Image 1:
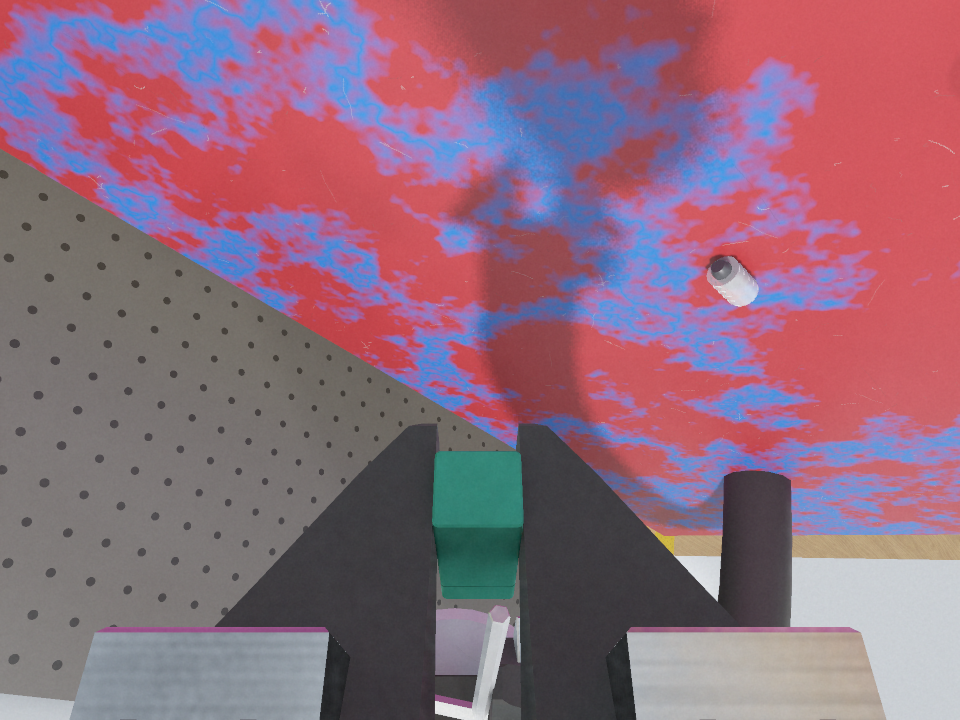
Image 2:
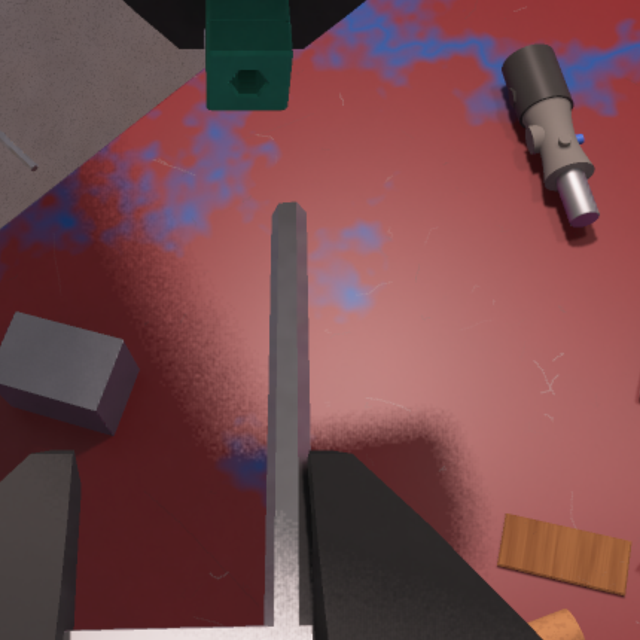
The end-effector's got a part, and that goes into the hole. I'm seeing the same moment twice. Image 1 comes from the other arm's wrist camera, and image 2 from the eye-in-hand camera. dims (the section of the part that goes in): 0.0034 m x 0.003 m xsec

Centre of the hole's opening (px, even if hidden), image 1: [477, 566]
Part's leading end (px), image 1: [499, 614]
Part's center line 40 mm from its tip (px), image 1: [481, 704]
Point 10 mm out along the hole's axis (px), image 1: [477, 590]
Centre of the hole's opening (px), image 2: [248, 83]
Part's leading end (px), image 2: [289, 212]
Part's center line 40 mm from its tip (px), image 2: [288, 577]
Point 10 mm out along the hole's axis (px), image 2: [251, 150]
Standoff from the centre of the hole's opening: 19 mm
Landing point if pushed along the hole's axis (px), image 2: [279, 78]
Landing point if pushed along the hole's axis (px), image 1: [503, 572]

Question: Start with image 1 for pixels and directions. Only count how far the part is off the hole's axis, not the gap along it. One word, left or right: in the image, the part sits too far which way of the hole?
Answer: right

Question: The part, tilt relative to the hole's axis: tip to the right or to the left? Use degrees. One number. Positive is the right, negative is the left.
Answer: 3

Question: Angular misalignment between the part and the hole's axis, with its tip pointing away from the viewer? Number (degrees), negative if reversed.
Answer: 9

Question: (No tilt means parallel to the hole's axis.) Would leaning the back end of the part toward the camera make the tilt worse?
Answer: Yes

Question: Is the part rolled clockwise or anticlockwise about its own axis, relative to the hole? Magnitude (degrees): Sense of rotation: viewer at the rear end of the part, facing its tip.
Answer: Anticlockwise, 10°

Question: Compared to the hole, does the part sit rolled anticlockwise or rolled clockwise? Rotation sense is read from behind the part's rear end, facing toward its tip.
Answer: Anticlockwise

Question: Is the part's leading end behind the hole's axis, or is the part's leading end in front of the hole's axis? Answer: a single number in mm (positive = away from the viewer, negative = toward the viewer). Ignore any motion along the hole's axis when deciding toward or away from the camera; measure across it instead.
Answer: -1

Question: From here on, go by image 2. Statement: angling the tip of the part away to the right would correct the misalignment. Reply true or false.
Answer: false

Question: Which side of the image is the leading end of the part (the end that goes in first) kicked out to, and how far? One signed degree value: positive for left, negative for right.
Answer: -3°
